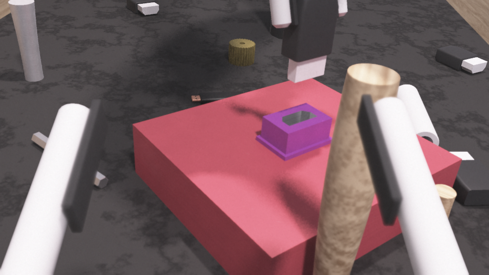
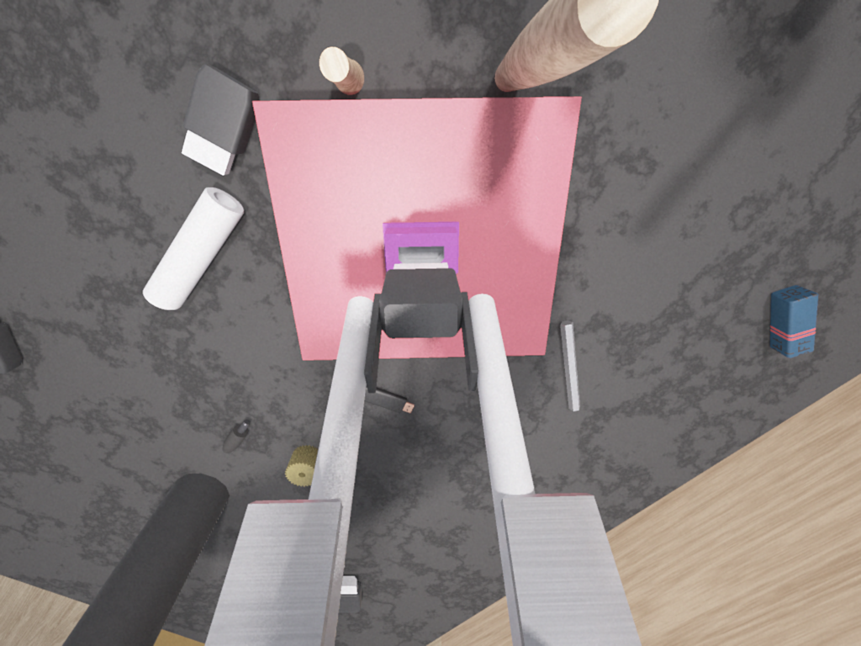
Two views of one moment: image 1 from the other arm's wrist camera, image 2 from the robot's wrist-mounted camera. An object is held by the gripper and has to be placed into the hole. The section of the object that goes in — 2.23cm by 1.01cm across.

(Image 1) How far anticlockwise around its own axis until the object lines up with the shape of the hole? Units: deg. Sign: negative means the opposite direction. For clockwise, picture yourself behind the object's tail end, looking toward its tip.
0
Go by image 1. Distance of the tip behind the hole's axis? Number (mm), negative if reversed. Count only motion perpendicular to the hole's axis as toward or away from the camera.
0.0
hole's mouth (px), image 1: [297, 117]
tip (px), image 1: [303, 75]
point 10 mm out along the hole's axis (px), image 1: [299, 102]
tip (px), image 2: [421, 274]
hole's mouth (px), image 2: [421, 256]
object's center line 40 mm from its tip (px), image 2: [421, 313]
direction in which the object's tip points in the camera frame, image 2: [-0.02, -0.44, 0.90]
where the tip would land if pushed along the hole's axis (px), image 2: [421, 256]
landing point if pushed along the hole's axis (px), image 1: [297, 117]
